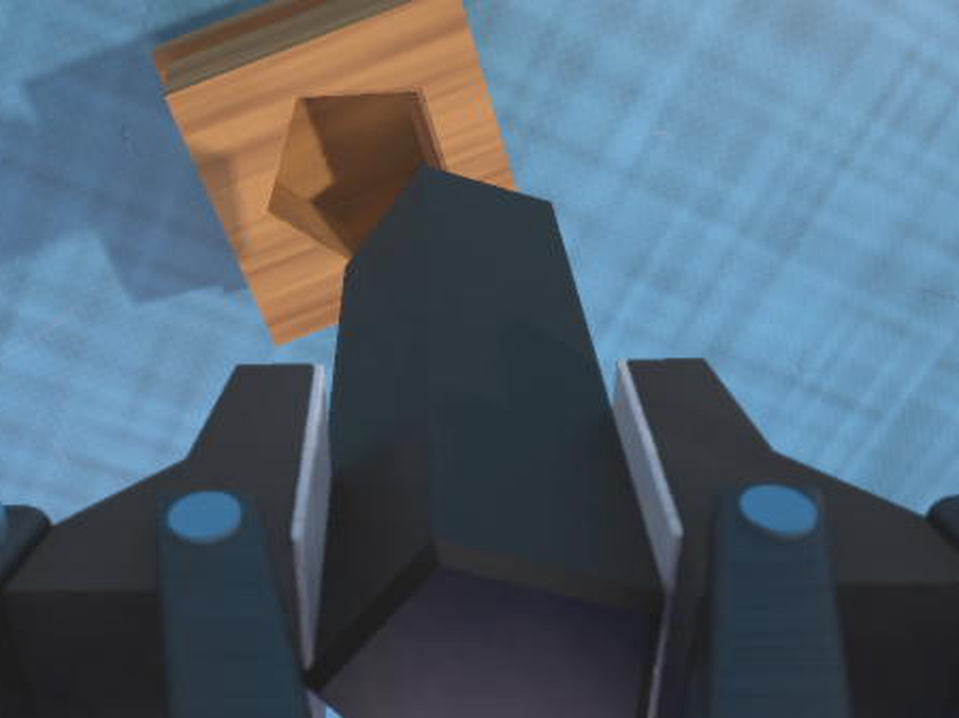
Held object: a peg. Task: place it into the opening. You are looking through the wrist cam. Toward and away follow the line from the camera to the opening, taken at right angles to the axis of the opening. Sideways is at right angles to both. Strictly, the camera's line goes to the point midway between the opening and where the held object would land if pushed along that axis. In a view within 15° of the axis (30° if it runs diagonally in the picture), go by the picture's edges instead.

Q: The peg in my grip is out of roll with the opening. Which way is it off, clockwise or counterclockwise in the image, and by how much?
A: Clockwise, by 17°.

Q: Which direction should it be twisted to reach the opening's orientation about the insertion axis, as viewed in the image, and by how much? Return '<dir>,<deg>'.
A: counterclockwise,17

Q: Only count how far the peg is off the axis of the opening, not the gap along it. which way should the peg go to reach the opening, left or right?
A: left

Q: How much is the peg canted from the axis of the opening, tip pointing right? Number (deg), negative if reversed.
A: 11

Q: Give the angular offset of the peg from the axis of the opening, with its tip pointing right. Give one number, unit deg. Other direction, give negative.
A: 11

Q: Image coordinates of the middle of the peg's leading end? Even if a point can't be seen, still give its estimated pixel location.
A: (456, 260)

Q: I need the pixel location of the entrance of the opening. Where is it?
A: (360, 177)

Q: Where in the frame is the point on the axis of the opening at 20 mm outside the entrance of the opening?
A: (379, 217)

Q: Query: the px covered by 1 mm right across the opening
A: 6.2

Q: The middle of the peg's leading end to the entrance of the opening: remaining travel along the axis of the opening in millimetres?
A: 43.7 mm

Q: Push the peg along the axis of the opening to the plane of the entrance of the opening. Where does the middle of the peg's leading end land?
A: (397, 162)

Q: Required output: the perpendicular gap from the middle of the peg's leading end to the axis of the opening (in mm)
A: 6.4 mm
